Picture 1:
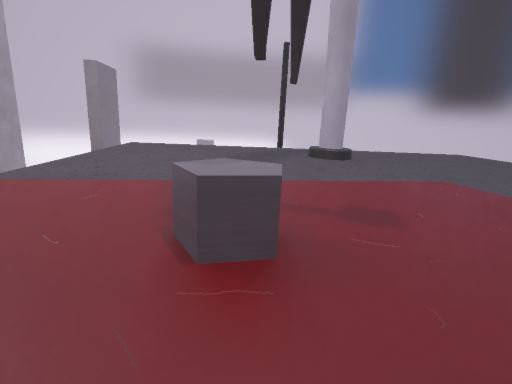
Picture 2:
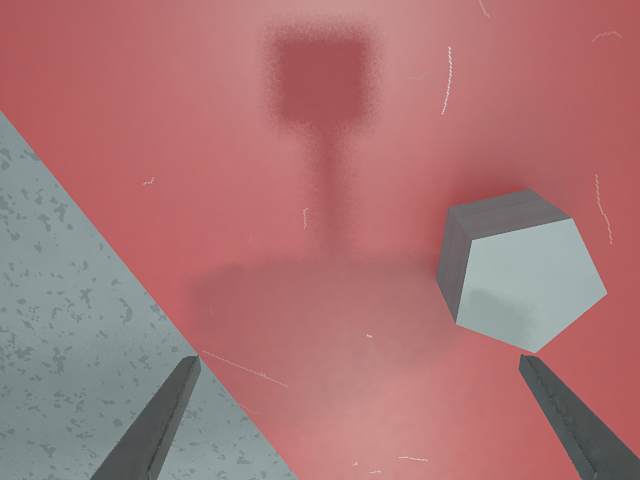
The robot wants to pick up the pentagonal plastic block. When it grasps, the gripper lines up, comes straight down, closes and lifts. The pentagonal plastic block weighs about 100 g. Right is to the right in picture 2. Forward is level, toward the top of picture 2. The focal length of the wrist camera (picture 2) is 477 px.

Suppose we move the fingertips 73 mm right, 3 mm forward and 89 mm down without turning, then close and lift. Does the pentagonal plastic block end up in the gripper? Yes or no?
Yes

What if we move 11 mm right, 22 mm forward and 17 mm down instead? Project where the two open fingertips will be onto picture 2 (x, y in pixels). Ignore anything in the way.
(240, 274) and (545, 272)

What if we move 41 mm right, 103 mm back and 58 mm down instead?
(331, 463) and (528, 464)

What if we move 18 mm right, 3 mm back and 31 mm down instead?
(270, 318) and (536, 317)
